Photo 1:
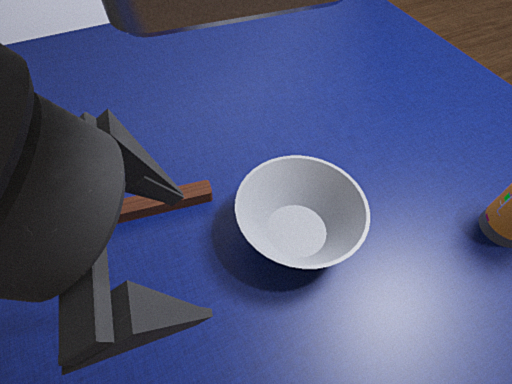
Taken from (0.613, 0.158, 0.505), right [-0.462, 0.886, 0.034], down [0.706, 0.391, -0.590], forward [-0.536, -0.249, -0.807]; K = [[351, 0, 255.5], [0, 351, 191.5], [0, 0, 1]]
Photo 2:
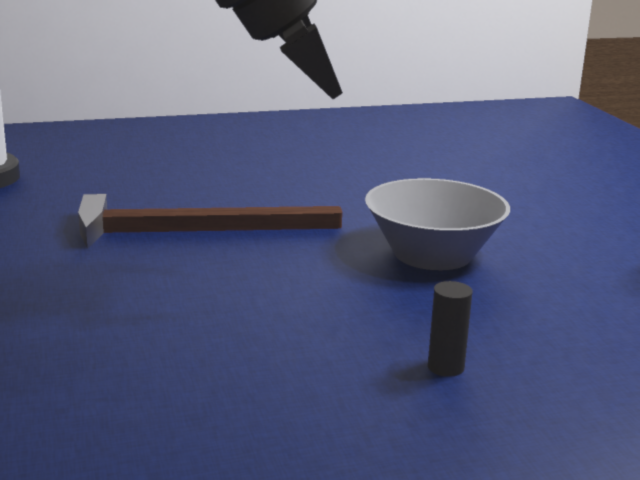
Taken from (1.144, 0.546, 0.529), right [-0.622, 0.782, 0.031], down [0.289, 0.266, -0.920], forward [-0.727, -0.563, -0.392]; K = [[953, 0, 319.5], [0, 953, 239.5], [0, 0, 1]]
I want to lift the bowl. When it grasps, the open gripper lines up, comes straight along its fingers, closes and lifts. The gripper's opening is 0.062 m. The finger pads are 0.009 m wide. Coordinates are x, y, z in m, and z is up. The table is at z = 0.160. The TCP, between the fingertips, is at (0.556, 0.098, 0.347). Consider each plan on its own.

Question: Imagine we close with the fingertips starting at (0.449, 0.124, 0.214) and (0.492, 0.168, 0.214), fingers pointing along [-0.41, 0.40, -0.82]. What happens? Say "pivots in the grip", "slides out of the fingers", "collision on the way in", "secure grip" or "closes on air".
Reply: slides out of the fingers

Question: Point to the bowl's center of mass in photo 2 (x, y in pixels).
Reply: (434, 231)

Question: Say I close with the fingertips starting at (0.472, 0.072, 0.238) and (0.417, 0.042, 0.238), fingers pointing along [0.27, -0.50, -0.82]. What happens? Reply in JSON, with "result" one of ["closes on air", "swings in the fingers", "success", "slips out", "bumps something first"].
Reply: {"result": "closes on air"}
